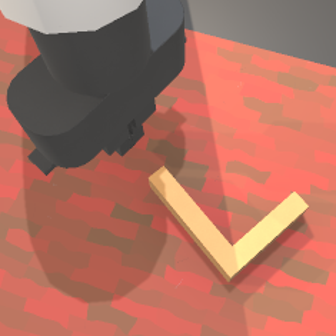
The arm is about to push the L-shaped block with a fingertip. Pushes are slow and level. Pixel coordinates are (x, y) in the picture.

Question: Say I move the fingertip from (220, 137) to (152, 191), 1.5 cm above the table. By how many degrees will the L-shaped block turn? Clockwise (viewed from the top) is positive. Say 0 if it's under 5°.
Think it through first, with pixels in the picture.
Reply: In the picture, it goes mostly left.
The center of mass is at (224, 225).
The push's line passes above the center of mass.
Pushing left, above the center of mass, turns it counterclockwise.
Answer: -24
